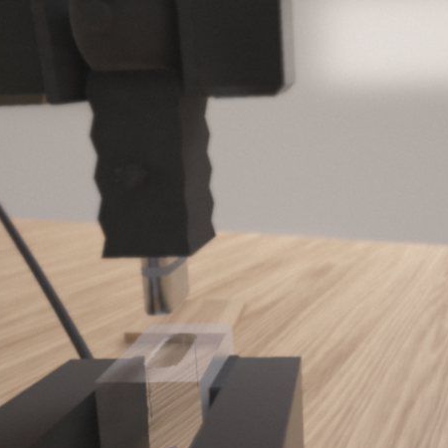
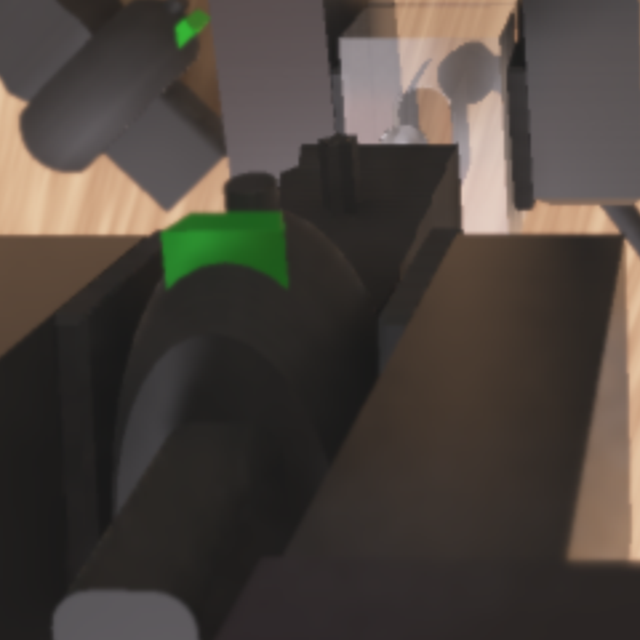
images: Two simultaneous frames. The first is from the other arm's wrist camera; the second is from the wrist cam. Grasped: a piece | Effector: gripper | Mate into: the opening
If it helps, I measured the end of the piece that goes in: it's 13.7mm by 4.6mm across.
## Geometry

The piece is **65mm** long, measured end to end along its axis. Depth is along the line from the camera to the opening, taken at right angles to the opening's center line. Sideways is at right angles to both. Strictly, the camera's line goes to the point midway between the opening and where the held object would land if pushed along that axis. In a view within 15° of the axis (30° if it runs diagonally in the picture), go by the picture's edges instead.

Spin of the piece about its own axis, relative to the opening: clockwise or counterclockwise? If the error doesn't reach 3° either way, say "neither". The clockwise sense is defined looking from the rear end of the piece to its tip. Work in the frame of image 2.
neither

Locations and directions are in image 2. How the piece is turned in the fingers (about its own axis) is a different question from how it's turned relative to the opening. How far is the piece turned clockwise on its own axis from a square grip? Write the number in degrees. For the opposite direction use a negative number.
0

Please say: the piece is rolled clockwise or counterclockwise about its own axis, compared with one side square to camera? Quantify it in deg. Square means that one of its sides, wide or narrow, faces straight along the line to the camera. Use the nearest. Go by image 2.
Counterclockwise, 28°

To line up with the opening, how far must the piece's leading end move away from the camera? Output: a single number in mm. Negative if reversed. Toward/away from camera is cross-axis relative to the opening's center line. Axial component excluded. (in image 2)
0.0
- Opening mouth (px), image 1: (172, 349)
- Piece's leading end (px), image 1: (168, 303)
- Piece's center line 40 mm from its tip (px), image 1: (149, 59)
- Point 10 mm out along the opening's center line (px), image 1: (167, 293)
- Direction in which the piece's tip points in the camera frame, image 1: [0.03, 0.99, 0.16]
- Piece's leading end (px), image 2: (409, 190)
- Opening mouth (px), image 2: (425, 156)
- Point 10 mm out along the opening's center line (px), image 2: (404, 198)
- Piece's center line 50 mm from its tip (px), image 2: (236, 536)
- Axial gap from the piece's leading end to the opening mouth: 8.2 mm
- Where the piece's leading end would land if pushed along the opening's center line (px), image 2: (425, 156)
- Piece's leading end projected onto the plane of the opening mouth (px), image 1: (172, 349)
